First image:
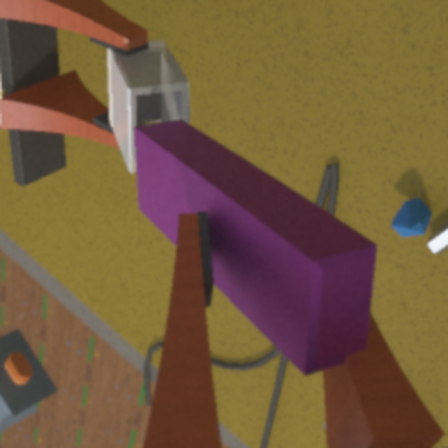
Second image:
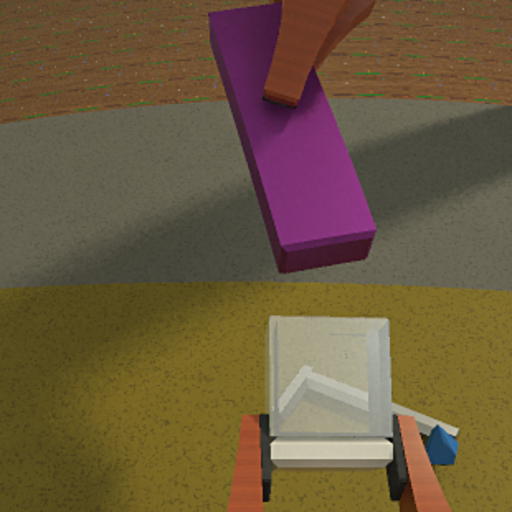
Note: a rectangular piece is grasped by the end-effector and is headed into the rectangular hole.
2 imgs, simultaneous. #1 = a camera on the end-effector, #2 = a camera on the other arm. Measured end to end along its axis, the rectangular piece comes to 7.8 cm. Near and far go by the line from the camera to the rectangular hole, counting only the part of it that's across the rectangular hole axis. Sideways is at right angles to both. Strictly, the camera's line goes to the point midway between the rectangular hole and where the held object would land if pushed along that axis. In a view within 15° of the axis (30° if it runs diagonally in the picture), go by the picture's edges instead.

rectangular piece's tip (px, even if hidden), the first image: (158,163)
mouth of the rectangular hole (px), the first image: (159,129)
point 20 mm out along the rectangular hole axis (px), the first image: (180,169)
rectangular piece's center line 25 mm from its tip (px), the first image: (202,198)
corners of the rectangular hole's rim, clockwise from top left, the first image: (135,95), (183,90), (182,161), (136,167)
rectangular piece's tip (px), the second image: (327,255)
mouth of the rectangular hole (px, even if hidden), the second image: (324,326)
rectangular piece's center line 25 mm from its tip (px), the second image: (298,165)
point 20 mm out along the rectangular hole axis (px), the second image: (320,240)
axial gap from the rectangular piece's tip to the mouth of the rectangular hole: 14.7 mm
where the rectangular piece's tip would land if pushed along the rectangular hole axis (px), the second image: (330,321)
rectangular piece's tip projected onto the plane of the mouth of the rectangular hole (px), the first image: (144,133)
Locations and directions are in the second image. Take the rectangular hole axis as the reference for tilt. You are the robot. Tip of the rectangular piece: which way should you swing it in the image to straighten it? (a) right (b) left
b
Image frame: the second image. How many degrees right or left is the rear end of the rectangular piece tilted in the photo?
13.3° left.
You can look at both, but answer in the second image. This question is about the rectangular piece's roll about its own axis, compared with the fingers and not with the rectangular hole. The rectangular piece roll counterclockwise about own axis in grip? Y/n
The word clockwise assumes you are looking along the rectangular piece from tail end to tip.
yes
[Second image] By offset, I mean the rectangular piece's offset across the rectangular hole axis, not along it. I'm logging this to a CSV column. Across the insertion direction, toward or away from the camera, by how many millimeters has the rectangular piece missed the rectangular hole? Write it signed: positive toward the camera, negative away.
3.8
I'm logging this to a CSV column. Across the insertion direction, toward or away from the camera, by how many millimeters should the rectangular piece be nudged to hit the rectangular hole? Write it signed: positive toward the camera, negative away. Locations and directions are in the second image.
-3.8
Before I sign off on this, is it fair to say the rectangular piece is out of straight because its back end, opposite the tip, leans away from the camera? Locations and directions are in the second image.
Yes
